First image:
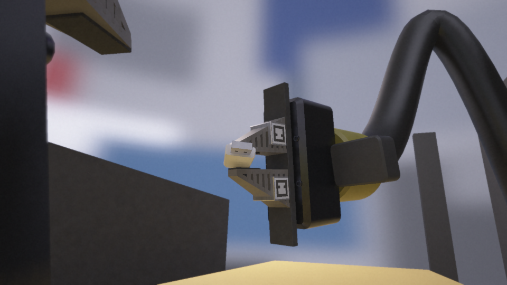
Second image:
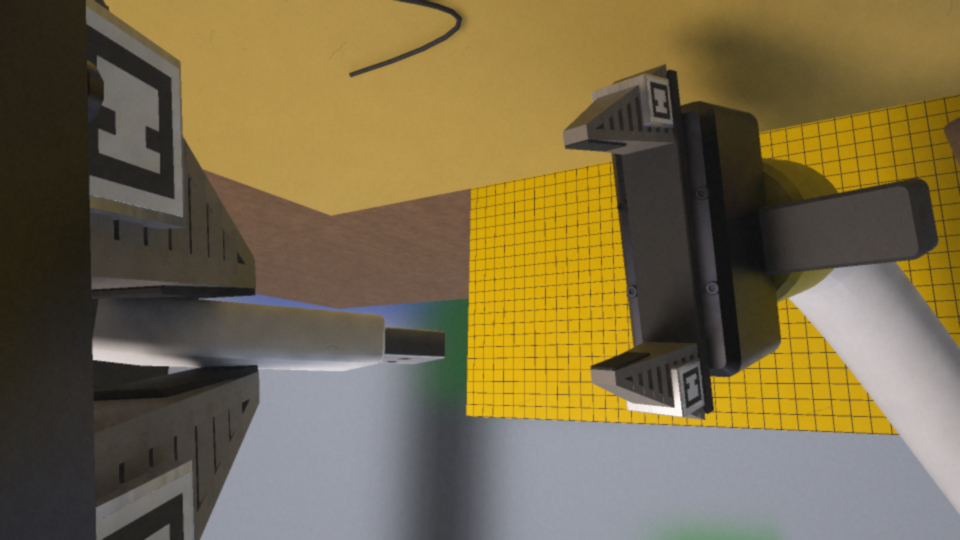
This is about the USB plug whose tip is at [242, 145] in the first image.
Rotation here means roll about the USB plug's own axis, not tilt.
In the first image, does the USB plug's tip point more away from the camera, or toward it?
Toward

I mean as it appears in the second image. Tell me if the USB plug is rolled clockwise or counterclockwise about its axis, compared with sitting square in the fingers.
Counterclockwise

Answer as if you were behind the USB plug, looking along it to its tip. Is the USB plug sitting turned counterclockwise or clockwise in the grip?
Counterclockwise

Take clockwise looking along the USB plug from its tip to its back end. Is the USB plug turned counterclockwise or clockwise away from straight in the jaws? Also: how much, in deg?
9° clockwise
